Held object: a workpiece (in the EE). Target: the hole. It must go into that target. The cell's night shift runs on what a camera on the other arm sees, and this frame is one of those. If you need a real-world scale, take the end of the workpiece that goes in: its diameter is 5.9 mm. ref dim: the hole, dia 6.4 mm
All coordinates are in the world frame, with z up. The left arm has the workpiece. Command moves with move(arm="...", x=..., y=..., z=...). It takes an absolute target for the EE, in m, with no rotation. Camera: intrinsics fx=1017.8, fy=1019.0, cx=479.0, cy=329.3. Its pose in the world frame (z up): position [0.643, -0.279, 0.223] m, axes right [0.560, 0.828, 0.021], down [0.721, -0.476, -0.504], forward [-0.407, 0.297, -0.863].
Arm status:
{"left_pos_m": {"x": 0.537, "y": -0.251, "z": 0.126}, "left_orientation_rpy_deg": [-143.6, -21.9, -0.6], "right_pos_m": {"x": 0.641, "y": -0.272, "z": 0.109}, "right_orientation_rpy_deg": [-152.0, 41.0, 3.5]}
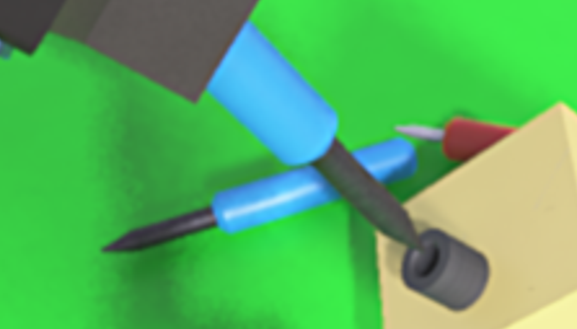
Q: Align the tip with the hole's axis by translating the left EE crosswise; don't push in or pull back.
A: move(arm="left", x=0.534, y=-0.252, z=0.124)
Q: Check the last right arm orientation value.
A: [-152.0, 41.0, 3.5]
